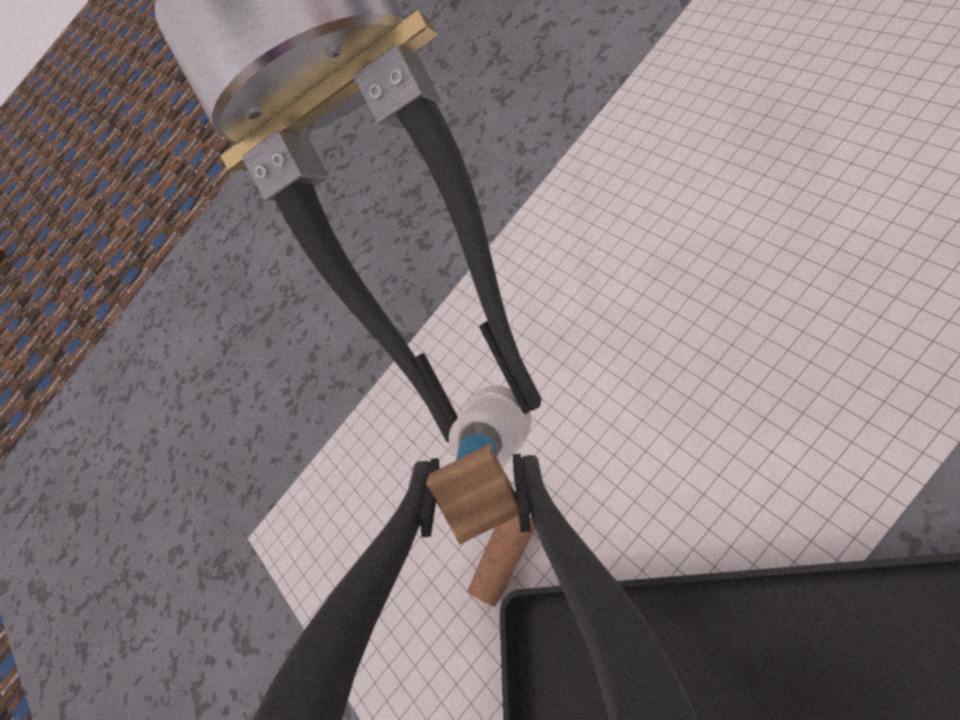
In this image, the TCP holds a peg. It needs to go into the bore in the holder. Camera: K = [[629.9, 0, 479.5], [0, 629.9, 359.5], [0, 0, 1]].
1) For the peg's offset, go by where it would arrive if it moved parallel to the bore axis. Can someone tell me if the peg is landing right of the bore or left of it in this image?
It's landing right of it.
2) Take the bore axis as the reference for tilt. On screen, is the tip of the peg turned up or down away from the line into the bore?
down
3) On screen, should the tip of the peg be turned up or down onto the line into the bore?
up
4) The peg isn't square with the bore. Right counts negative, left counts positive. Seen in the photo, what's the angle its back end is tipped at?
-15°
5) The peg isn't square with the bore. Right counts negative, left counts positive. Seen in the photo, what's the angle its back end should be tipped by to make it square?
15°
